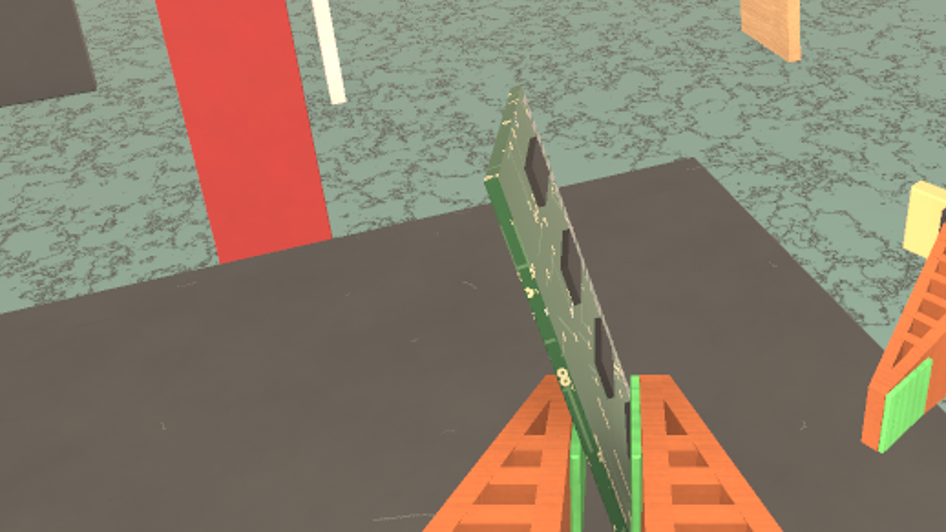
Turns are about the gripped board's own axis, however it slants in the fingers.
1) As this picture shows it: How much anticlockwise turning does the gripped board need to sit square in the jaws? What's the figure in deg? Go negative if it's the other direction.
-17.7
